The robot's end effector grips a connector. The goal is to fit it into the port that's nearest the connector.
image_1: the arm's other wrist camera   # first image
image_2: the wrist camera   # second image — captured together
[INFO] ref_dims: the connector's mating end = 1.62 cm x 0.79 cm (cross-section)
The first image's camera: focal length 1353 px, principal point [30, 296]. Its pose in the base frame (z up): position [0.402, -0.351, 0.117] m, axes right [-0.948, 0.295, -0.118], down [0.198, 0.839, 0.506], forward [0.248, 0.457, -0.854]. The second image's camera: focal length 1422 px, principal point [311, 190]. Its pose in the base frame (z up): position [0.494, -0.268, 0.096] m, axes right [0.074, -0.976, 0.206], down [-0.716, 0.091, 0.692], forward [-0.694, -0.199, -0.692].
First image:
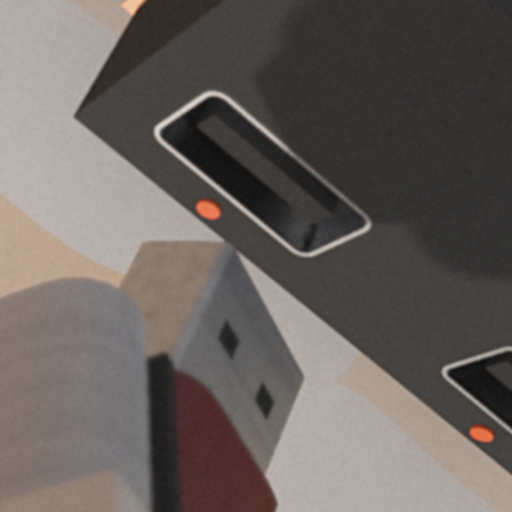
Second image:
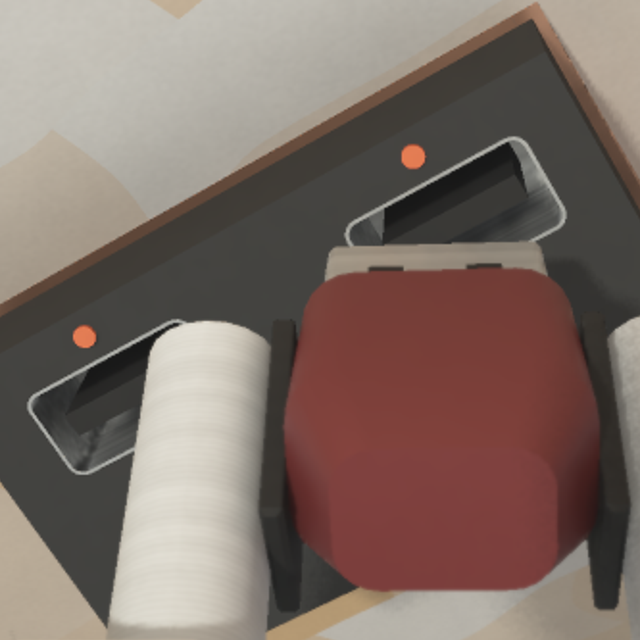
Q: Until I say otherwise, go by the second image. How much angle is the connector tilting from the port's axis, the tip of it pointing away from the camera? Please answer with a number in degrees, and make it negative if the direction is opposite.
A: 0

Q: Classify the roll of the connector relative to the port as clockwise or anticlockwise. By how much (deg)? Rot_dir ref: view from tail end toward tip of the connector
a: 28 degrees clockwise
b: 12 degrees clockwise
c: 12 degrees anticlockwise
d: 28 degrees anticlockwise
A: a

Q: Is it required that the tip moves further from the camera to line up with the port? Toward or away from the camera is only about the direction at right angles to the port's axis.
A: No

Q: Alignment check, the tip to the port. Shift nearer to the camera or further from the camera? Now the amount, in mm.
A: Nearer, 0.9 mm

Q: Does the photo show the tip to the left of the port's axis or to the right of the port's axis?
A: Left

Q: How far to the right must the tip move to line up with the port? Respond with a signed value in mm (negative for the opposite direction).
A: 1.8

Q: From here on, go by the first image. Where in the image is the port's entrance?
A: [261, 177]

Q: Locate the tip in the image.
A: [225, 310]

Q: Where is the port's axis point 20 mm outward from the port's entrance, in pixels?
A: [167, 374]

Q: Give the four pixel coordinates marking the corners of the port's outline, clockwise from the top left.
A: [153, 132], [215, 90], [372, 223], [302, 256]

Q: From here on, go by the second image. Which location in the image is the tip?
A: [435, 291]

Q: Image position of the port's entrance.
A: [454, 225]

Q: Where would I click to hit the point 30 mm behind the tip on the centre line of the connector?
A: [442, 492]

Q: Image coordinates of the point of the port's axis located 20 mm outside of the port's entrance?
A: [461, 317]

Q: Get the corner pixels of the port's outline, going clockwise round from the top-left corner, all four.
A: [343, 229], [518, 135], [567, 220], [394, 310]

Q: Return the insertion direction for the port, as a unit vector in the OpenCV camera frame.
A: [0.07, -0.31, 0.95]

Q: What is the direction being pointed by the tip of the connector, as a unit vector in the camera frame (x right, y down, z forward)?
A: [0.07, -0.32, 0.95]

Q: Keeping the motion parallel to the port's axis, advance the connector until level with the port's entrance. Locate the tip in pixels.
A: [433, 236]

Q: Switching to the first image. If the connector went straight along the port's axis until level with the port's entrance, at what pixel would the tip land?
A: [280, 193]

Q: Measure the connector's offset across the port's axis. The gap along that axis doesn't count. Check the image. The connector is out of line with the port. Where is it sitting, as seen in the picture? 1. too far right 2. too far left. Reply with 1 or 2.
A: 1
